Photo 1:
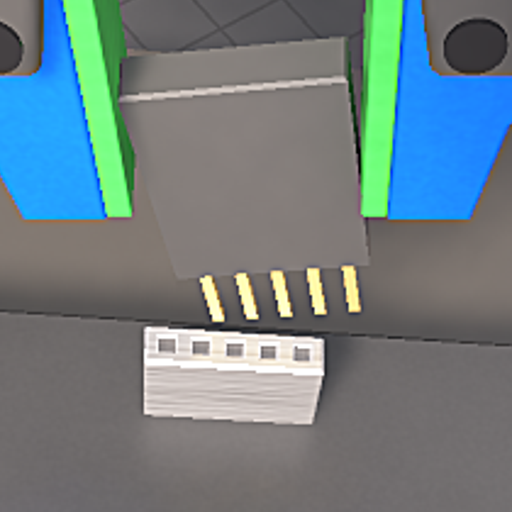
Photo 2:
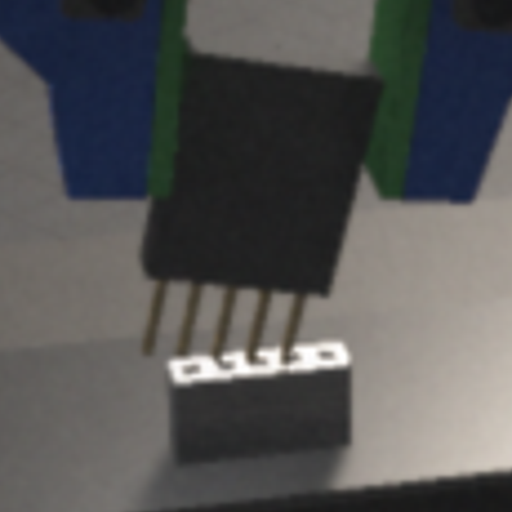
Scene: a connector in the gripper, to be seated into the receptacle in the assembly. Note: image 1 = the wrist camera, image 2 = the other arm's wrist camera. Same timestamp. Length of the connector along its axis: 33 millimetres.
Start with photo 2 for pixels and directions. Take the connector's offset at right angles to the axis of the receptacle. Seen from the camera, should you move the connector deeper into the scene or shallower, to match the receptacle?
Deeper
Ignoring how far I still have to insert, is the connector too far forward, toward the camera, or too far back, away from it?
It's too far forward.
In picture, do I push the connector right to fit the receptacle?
Yes
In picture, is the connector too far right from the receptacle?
No
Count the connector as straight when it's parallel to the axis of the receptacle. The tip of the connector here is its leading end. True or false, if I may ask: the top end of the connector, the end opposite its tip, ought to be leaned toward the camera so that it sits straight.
True
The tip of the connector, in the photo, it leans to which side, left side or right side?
left
